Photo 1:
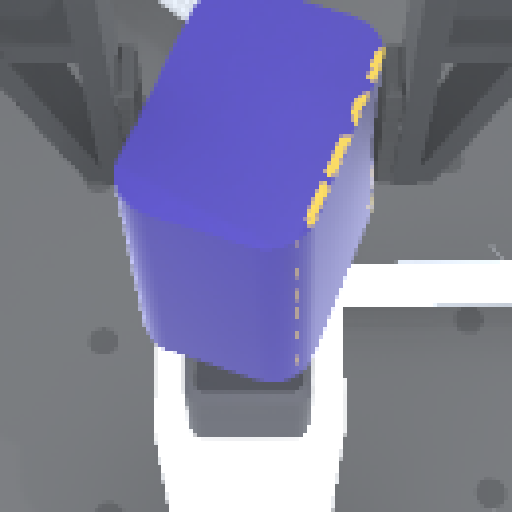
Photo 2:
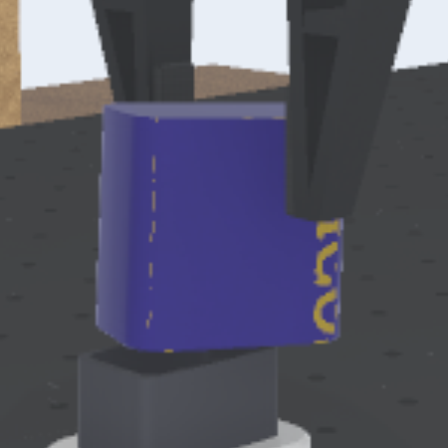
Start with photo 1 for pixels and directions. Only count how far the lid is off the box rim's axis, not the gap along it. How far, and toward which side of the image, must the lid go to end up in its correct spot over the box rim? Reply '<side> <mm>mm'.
left 1mm
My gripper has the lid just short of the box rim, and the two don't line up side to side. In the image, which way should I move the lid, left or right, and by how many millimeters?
Left, 1 mm
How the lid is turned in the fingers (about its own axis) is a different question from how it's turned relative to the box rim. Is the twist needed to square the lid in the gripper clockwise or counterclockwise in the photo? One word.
counterclockwise
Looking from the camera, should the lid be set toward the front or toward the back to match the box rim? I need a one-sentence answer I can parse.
It should be set toward the front.
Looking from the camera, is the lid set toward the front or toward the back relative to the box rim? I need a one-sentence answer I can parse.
It is set toward the back.
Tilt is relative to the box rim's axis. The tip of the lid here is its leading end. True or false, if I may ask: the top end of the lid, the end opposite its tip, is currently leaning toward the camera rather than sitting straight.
False
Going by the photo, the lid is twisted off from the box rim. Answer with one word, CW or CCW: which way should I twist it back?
CCW
